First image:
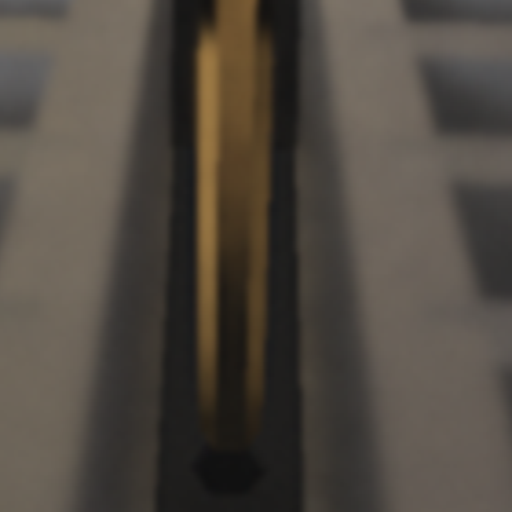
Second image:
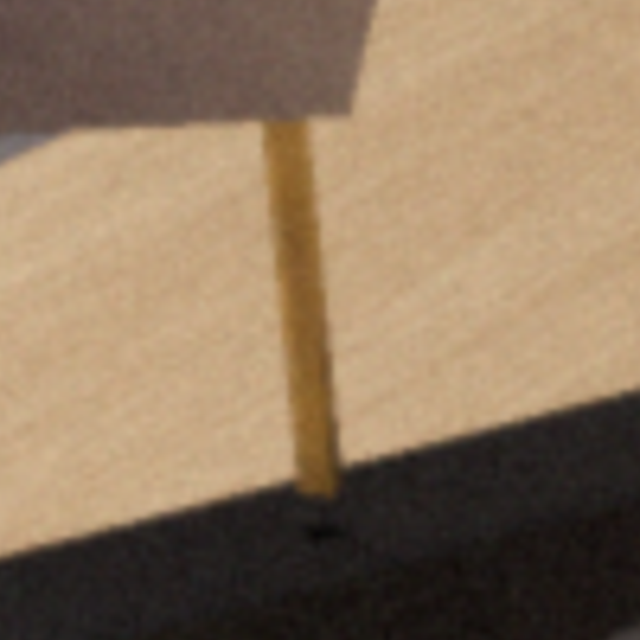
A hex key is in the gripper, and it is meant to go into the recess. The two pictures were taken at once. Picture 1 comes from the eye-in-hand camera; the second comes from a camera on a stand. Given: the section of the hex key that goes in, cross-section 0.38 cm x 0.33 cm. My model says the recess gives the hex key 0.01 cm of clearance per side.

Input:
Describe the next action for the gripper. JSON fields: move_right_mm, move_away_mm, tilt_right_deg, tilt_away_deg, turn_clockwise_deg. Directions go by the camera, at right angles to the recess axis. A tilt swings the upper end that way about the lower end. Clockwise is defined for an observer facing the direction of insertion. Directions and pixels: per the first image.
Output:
{"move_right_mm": 0.0, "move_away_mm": 0.0, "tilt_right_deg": 0, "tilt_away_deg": 0, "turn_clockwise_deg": 0}
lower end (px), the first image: (230, 430)
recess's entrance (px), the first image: (229, 466)
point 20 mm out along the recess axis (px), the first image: (232, 253)
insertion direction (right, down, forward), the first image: [-0.02, 0.77, 0.63]
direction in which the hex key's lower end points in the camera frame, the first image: [-0.02, 0.77, 0.63]
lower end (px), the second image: (321, 489)
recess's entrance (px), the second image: (325, 530)
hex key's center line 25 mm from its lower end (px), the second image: (292, 197)
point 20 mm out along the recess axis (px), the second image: (302, 299)
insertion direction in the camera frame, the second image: [0.03, 0.90, 0.43]
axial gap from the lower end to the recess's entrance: 3.6 mm
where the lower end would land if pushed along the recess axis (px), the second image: (325, 530)
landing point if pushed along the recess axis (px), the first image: (230, 466)
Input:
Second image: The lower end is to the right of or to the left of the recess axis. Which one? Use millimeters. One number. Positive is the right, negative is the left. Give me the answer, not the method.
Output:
0.0
